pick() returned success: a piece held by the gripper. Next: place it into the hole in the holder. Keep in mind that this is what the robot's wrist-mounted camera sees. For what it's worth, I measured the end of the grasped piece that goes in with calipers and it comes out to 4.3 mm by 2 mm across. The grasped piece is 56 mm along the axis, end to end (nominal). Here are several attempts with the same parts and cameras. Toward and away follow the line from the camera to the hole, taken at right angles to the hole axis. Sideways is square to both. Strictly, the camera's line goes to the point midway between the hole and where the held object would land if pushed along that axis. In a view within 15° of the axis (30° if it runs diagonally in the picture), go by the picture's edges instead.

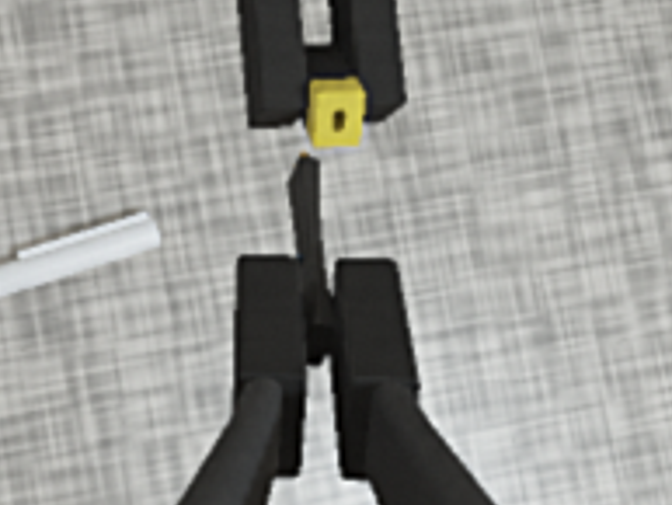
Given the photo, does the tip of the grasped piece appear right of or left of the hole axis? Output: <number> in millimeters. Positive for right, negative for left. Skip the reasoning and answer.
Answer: -9.5
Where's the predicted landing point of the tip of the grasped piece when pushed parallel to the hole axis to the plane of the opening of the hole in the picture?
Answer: (293, 141)

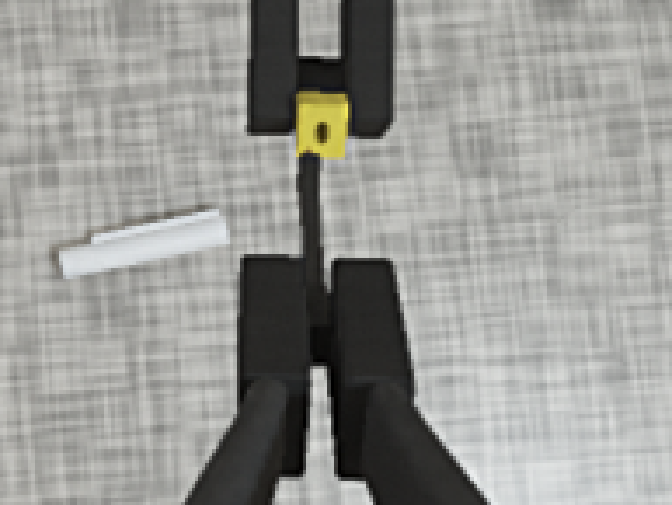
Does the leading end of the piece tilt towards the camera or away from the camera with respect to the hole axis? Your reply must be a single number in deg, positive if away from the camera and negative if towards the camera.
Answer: -1
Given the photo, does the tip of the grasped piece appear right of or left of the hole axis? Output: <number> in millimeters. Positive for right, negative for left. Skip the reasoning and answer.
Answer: -3.1
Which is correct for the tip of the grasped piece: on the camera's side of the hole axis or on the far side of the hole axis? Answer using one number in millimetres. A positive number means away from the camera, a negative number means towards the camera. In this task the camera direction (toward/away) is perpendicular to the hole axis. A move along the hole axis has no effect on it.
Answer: -2.5
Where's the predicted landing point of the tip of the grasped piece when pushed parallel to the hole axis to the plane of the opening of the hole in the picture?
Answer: (304, 123)

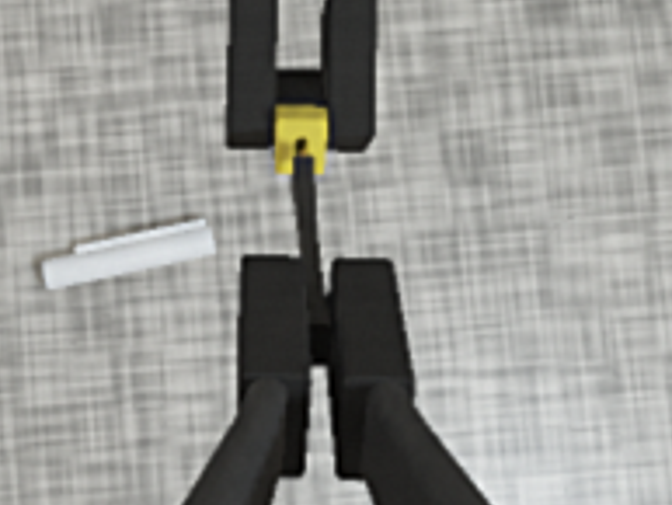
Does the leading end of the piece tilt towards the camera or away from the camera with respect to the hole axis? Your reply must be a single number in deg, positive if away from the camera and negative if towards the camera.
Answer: 0
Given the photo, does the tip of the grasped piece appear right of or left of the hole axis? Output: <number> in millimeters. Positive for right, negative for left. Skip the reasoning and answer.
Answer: 0.0
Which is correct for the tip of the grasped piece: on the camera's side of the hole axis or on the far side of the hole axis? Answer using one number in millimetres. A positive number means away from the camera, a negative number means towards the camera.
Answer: 0.0
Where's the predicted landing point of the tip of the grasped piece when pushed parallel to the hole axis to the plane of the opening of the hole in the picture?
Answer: (300, 148)

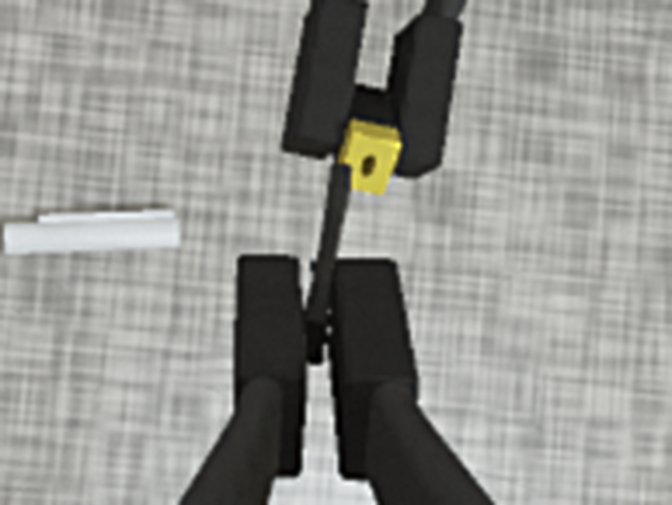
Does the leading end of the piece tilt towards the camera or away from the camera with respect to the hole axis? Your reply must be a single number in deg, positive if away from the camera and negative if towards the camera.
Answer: +4
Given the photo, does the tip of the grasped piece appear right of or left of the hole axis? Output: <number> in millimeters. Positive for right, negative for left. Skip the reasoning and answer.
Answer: -4.9
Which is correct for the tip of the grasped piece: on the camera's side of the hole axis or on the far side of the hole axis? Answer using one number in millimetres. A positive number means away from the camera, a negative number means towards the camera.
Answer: -1.5
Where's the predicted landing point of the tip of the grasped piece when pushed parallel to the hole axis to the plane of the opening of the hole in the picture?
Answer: (341, 162)

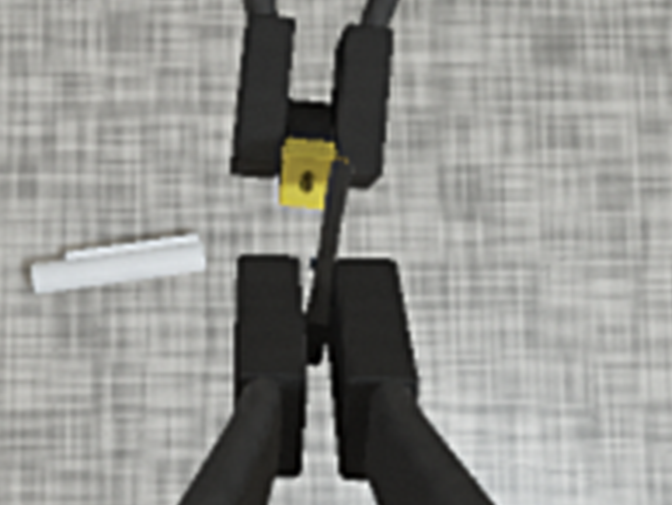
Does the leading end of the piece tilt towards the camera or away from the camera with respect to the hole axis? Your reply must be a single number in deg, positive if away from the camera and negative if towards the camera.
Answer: +2
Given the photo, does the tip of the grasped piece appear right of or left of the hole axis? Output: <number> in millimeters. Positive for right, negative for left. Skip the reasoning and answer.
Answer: +6.5
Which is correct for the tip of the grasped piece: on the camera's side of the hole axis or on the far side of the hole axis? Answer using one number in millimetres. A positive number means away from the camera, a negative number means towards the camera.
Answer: -3.7
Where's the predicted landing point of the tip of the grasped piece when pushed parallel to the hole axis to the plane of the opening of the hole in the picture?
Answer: (341, 163)
